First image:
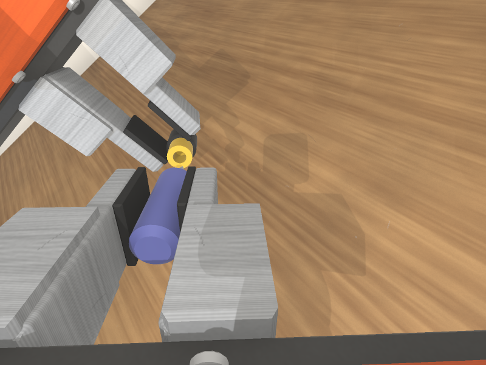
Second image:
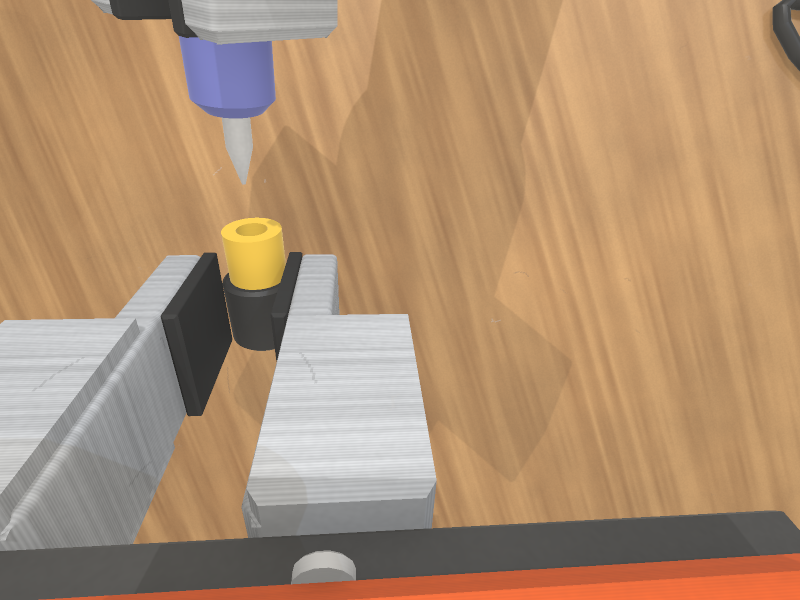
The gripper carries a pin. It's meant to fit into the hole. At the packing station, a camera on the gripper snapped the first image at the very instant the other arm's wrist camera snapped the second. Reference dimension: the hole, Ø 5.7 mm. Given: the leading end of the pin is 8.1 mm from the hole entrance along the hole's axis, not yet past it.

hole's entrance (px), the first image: (179, 157)
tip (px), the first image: (182, 166)
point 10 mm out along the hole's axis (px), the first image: (177, 167)
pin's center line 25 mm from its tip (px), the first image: (171, 198)
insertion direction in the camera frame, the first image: [-0.11, -0.47, 0.88]
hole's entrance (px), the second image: (251, 229)
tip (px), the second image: (243, 183)
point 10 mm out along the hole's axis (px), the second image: (243, 176)
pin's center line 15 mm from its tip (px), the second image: (233, 95)
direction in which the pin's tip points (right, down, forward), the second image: [-0.08, 0.81, 0.58]
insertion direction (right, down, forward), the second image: [-0.03, 0.84, 0.54]
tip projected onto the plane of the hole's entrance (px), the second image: (250, 225)
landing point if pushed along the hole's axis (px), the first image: (183, 159)

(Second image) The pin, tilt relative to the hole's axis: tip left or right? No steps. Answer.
left

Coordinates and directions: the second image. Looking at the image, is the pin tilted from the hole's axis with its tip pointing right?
no

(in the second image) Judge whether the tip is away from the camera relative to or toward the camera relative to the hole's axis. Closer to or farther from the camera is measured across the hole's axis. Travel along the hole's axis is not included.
away

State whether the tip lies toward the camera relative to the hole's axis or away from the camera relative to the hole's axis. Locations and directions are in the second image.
away

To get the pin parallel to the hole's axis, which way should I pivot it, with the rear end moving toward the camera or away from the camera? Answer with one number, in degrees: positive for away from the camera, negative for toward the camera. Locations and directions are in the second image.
+4

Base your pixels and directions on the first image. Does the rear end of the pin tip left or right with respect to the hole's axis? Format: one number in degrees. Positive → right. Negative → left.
-4

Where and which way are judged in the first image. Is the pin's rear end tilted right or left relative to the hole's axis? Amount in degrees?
4 degrees left

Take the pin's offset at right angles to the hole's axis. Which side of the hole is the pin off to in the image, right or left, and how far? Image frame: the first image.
Right, 1.9 mm

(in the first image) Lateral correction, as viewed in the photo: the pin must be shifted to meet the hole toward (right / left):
Left
